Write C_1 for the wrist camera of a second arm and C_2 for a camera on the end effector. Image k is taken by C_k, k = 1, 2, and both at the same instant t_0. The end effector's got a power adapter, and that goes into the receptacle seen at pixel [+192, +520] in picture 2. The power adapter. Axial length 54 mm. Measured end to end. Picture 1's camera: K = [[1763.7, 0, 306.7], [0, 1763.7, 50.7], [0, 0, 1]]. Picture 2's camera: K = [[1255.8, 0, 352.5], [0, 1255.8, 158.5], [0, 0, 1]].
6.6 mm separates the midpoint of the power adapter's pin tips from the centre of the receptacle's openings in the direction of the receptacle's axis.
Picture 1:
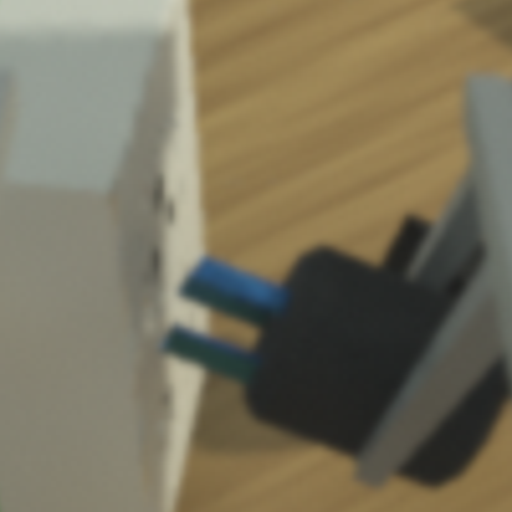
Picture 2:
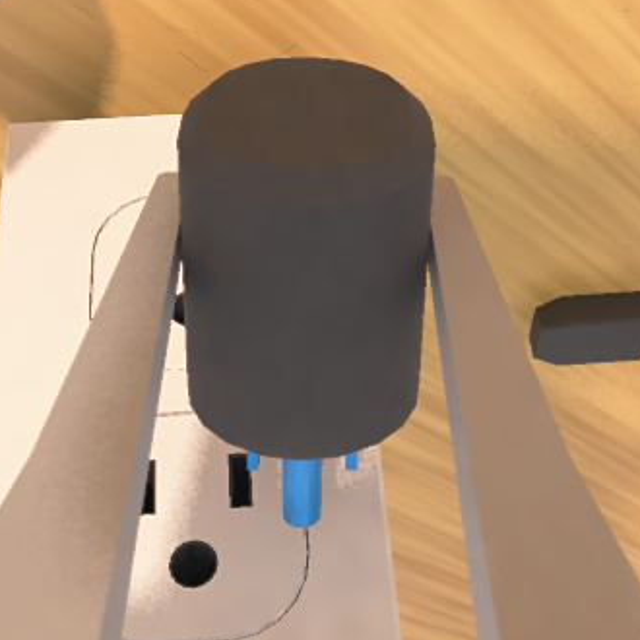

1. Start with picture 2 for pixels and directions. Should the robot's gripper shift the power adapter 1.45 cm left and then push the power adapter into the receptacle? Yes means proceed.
No. Tilt the power adapter's rear end 4.3 degrees left and 21.2 degrees closer to the camera, pivoting on its tip. Twist it 4.3 degrees counterclockwise, as seen from its rear end. Then make that move, and slide it straight in.
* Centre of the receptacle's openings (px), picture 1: (162, 217)
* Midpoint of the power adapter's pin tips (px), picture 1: (184, 289)
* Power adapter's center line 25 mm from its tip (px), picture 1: (324, 345)
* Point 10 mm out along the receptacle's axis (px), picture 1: (220, 222)
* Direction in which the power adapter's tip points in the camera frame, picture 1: [-0.92, -0.38, -0.12]
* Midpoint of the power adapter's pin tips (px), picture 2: (302, 483)
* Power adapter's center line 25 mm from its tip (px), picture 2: (304, 324)
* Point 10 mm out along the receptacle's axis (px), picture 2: (186, 486)
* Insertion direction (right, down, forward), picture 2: [-0.02, 0.64, 0.77]
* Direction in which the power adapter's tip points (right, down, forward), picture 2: [-0.03, 0.88, 0.48]
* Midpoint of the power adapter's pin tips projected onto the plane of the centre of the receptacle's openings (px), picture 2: (303, 505)
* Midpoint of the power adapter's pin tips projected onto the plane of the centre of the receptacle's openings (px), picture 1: (145, 285)
